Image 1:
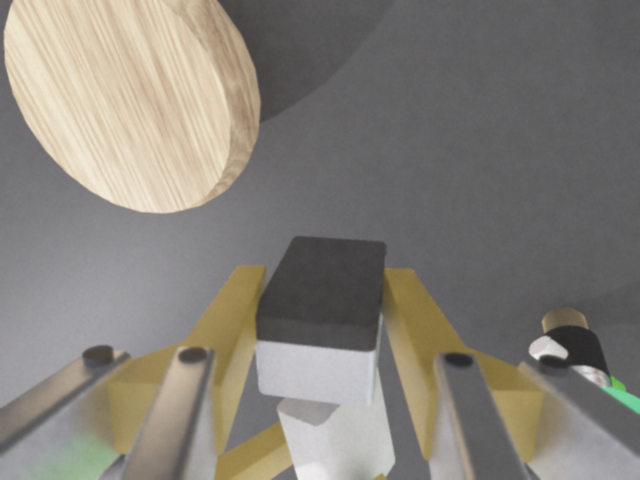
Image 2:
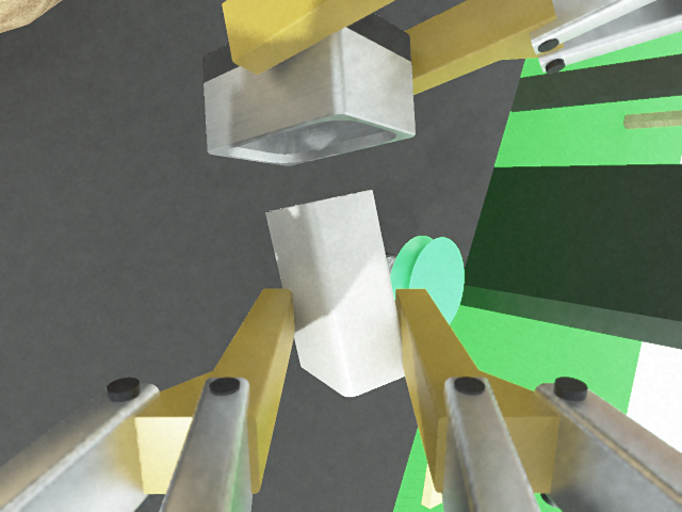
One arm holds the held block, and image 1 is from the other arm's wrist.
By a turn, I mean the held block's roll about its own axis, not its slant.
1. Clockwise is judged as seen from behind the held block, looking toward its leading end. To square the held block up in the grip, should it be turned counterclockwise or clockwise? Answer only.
counterclockwise

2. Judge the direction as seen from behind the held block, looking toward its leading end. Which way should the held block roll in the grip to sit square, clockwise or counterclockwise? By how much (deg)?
25 degrees counterclockwise

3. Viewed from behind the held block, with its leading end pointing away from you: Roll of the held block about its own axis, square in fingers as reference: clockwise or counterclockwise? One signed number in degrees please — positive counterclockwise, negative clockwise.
-25

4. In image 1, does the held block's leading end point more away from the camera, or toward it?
toward
